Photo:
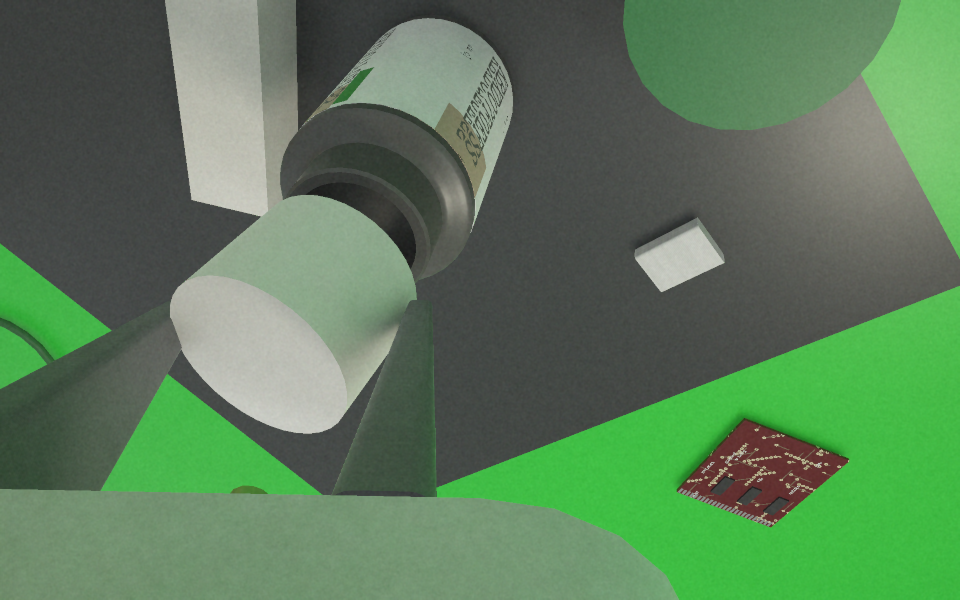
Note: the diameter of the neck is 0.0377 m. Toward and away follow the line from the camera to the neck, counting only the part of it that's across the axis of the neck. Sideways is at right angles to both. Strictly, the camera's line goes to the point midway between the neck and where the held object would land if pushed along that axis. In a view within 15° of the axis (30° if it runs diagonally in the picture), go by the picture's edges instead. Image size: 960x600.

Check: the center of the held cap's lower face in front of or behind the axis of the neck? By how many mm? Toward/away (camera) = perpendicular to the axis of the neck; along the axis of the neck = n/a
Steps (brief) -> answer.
Leading end at (337, 272), neck at (354, 238)
Gap along the axis ≈ 11.0 mm
Pushed straight on, it lands at (352, 246)
Its miss has a component of 7.3 px away from the viewer
Scale that way ≈ 3.15 px/mm
Offset = 7.3 / 3.15 = 2.3 mm
Final answer: 2.3 mm behind
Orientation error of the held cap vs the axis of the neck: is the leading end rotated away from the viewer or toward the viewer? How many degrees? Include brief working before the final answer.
If it were straight, the held cap would be seen about 43° from end-on
It's seen about 49° from end-on
Its rear end leans 49 - 43 = 6° away from the viewer, so its leading end points toward the viewer
Final answer: 6° toward
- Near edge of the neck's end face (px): (385, 185)
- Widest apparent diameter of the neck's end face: 152 px
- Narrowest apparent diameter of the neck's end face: 114 px
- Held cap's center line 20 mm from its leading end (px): (288, 325)
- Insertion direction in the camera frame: [0.18, -0.62, 0.77]
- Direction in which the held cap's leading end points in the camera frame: [0.37, -0.59, 0.72]
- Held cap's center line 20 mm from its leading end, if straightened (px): (305, 328)
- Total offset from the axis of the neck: 2.4 mm
